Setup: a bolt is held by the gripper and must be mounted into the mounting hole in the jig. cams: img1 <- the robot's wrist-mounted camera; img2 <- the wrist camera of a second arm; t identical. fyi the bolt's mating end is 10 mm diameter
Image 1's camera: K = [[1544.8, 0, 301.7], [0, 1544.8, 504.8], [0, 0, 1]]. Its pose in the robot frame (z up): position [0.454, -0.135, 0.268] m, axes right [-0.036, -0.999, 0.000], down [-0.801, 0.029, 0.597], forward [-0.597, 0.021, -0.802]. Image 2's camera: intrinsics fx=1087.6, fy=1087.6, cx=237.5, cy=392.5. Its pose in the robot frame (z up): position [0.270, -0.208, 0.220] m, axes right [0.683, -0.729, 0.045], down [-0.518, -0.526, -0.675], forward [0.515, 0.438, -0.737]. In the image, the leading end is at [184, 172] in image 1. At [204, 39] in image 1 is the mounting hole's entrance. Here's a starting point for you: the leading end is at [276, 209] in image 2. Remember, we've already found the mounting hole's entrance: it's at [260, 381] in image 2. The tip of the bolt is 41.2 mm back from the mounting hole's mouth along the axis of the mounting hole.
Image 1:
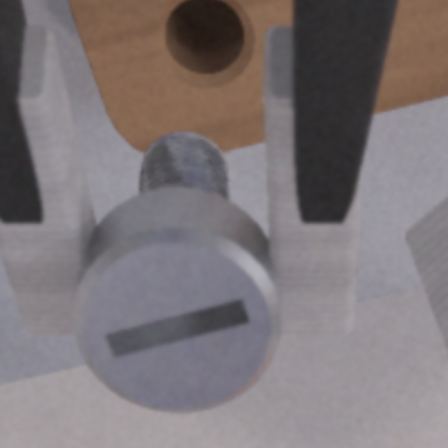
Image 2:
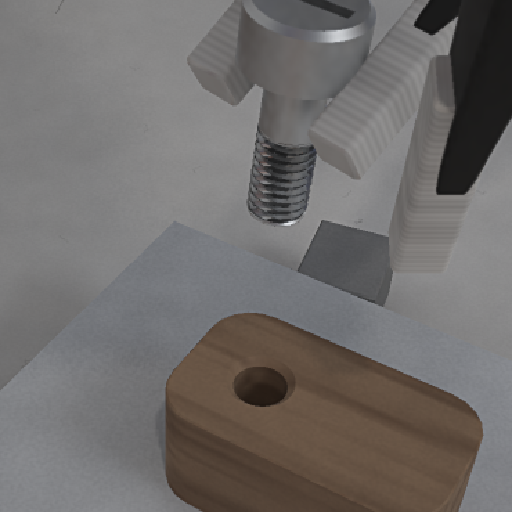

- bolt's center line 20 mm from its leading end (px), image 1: [181, 249]
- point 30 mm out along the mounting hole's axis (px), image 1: [190, 131]
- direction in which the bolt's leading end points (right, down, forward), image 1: [-0.04, -0.56, 0.83]
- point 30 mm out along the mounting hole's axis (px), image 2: [271, 261]
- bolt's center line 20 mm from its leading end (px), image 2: [293, 103]
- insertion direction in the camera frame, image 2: [-0.04, 0.67, 0.74]
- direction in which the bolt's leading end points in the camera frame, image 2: [-0.11, 0.67, 0.73]
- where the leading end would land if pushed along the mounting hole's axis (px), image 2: [260, 381]
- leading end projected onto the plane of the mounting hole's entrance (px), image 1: [204, 39]
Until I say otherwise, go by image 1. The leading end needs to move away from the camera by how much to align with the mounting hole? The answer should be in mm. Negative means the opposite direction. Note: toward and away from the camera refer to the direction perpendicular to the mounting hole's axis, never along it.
0.0
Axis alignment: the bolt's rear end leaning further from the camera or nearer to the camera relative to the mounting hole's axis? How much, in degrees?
3° nearer
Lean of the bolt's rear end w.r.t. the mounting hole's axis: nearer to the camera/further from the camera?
nearer
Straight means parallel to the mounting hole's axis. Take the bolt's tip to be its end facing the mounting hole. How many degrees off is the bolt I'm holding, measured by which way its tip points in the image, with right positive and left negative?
-2°
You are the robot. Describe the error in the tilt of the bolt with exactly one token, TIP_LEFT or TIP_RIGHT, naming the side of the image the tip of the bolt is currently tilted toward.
TIP_LEFT
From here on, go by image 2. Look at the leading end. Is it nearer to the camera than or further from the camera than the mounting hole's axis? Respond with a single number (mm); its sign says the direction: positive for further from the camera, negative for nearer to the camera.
0.0
